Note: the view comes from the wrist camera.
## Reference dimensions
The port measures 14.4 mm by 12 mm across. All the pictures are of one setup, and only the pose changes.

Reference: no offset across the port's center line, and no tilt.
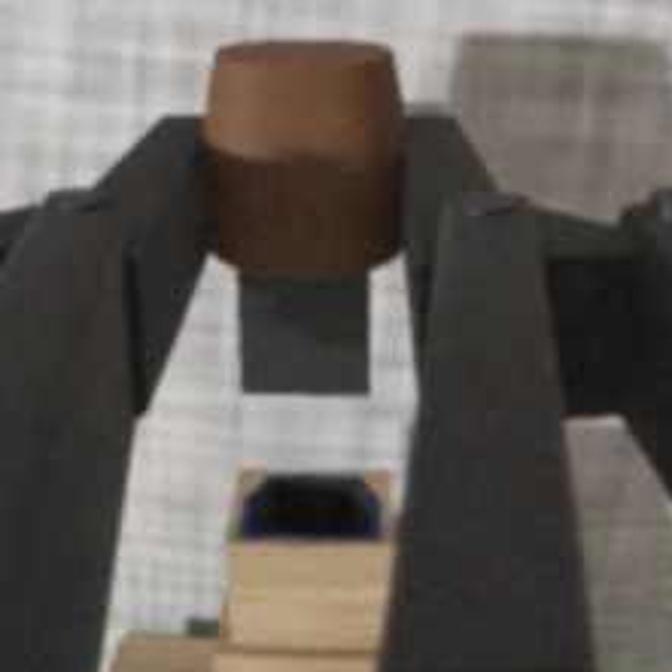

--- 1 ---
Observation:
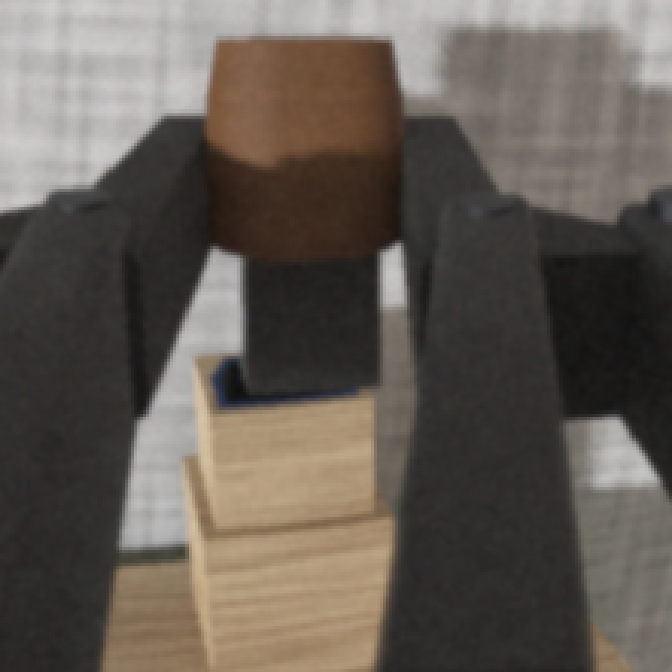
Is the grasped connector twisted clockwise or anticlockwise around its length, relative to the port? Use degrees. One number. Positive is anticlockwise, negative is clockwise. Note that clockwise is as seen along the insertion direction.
-4
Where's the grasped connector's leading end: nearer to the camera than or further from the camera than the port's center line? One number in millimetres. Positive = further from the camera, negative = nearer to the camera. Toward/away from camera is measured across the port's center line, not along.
-11
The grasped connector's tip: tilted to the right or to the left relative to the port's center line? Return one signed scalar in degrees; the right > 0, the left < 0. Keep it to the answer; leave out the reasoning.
0
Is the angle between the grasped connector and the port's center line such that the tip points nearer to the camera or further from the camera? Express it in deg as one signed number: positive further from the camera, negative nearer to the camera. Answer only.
-7
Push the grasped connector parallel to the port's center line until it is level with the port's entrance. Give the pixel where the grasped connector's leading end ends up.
[308, 418]

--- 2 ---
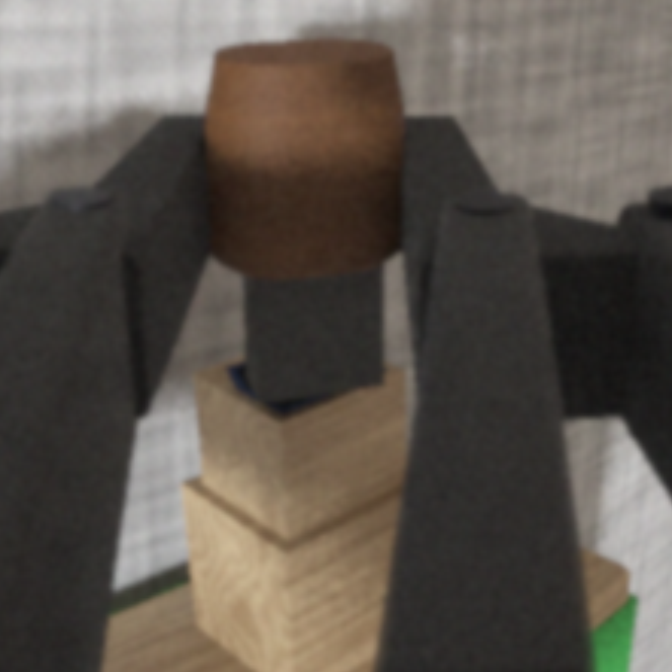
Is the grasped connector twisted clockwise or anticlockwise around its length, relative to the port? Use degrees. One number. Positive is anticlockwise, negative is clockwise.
-25
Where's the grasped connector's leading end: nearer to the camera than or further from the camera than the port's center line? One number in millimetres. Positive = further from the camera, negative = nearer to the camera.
-7
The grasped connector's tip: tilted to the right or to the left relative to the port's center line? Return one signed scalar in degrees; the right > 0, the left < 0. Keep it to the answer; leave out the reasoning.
-1
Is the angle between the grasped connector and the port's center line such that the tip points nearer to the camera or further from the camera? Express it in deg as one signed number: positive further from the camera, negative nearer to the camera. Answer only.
1
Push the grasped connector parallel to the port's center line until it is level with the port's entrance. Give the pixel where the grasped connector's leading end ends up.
[310, 397]

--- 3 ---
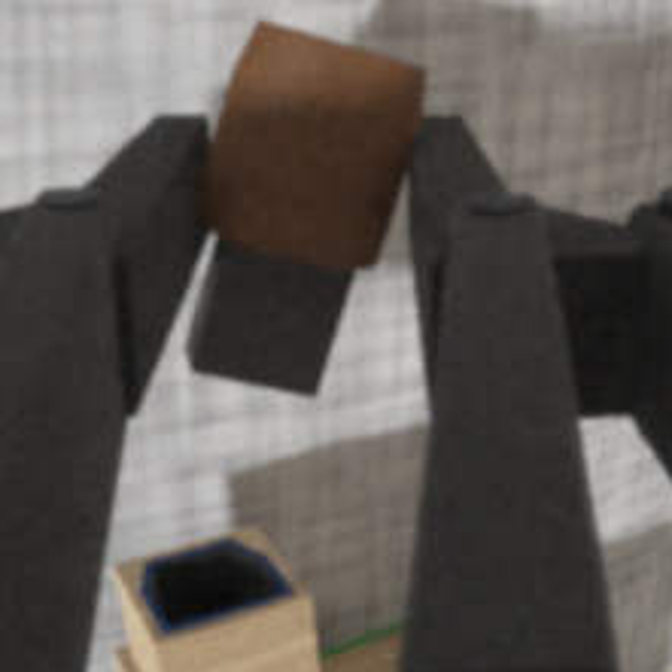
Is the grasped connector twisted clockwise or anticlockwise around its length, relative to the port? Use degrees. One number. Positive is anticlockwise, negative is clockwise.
-15
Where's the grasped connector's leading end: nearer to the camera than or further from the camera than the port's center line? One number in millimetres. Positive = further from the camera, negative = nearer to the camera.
2
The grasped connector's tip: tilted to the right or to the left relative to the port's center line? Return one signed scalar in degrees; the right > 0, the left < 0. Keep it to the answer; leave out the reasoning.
-21
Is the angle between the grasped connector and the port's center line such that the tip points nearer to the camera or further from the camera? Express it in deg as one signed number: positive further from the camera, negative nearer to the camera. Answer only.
-7
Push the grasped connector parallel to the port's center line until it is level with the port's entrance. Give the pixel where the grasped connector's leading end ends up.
[267, 565]

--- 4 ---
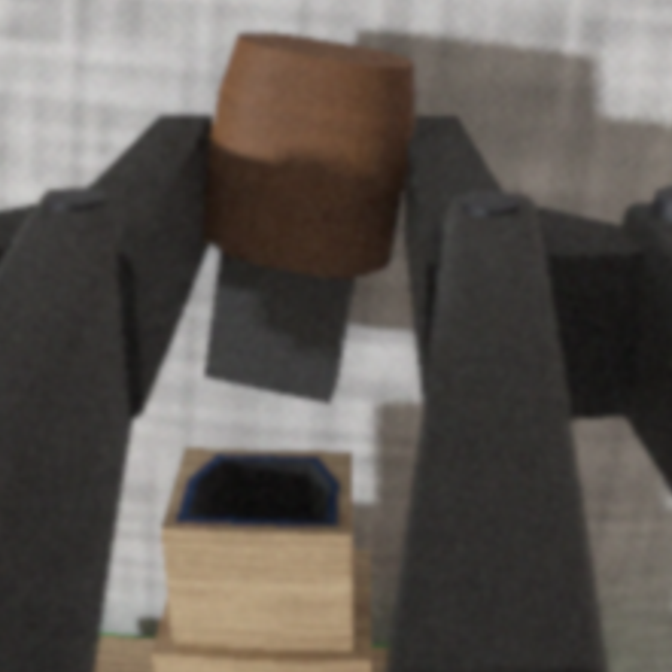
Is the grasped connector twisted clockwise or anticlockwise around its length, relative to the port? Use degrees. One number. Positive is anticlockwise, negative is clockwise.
-7
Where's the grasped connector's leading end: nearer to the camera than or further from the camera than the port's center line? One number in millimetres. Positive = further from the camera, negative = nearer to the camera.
10
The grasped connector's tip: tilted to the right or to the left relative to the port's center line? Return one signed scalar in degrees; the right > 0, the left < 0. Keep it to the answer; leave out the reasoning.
-9
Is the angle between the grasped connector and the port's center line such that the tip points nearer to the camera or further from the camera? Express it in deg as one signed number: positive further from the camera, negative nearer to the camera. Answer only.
-1
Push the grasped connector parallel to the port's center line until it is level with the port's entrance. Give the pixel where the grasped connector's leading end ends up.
[279, 440]

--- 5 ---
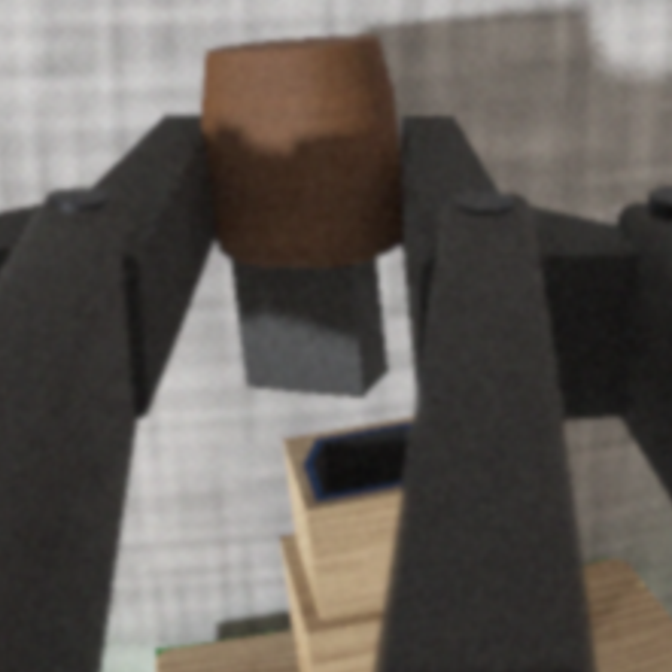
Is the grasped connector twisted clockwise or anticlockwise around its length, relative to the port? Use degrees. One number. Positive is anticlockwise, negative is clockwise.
-35
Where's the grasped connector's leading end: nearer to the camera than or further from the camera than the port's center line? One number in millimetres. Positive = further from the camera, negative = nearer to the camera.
0
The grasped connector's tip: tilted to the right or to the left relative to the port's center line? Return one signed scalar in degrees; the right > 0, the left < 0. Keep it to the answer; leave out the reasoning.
0
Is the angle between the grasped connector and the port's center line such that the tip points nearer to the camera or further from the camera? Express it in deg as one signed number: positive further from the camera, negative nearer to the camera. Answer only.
-5
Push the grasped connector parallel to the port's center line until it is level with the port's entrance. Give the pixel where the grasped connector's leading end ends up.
[336, 463]

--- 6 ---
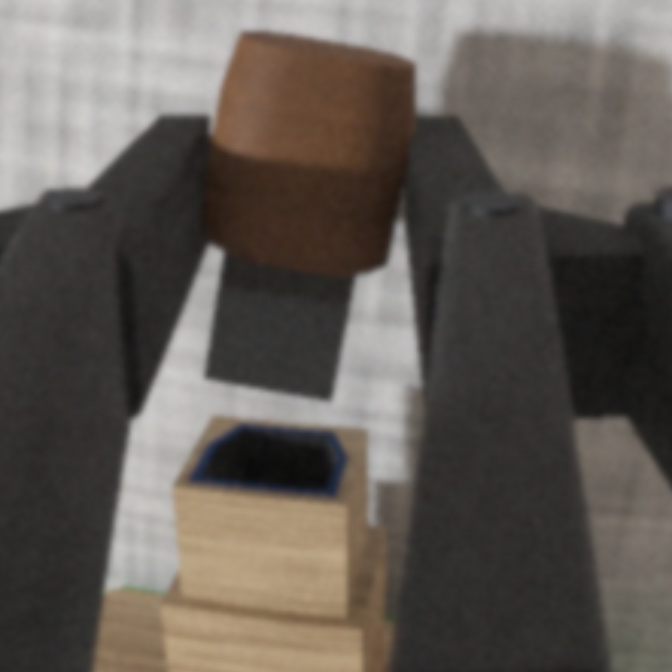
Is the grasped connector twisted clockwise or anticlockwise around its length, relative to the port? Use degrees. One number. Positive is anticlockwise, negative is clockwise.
8
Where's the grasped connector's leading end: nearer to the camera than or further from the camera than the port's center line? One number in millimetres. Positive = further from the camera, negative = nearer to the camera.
2
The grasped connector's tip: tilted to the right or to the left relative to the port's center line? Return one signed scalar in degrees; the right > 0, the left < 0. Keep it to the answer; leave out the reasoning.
-10
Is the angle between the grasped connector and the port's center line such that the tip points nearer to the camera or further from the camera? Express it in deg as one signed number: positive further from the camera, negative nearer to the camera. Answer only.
-3
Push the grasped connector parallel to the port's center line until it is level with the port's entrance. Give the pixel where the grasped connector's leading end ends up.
[274, 447]
